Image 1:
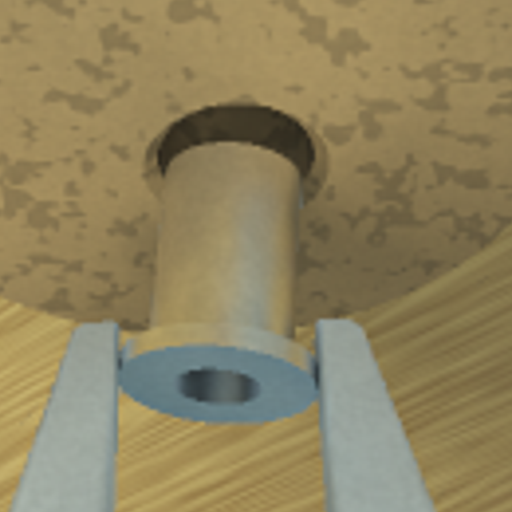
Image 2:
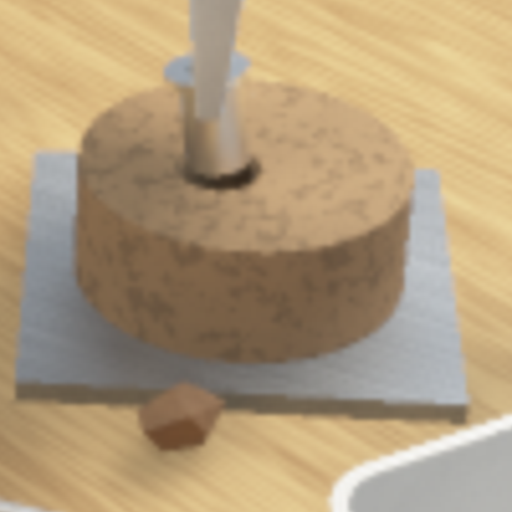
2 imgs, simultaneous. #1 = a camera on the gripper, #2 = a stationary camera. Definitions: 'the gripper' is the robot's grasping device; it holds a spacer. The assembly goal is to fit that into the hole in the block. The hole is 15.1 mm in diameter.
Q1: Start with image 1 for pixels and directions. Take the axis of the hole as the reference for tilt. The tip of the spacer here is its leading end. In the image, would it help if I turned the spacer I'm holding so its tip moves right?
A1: No

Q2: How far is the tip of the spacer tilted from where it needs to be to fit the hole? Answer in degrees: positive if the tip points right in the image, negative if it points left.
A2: +5.5°

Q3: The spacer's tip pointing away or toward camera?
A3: toward

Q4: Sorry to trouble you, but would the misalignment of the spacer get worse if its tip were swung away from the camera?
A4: No
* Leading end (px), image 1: (233, 179)
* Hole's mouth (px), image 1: (236, 168)
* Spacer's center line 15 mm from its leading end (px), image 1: (222, 323)
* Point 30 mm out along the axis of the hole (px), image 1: (246, 450)
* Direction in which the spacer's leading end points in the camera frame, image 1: [0.08, -0.84, 0.53]
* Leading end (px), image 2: (218, 161)
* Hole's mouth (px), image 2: (218, 167)
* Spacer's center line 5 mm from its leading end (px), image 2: (215, 139)
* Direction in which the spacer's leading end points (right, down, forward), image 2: [0.14, 0.91, 0.38]
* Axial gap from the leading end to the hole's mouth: 1.3 mm
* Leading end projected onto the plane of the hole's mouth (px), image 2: (218, 167)
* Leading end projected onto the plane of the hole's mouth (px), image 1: (233, 169)

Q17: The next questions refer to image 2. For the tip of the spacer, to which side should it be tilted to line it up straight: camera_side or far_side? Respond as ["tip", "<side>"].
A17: ["tip", "far_side"]

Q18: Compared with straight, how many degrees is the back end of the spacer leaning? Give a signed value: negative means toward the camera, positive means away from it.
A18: +4.8°
